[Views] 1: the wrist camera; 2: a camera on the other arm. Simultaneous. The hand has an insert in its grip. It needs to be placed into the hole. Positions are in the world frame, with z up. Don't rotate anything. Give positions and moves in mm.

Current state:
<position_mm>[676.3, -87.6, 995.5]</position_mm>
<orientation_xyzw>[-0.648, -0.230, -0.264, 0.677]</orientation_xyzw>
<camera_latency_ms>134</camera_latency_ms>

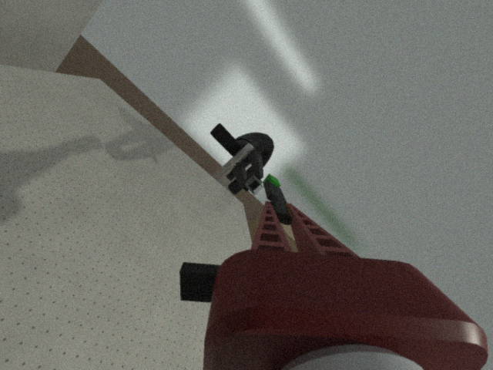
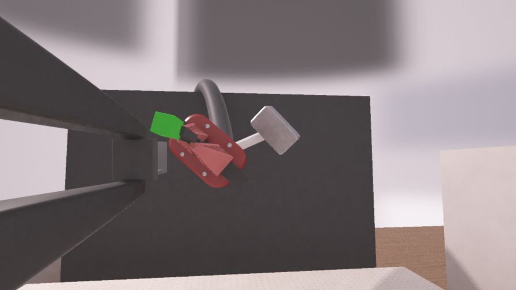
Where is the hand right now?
[676.3, -87.6, 995.5]

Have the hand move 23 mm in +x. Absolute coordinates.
[699.3, -87.6, 995.5]
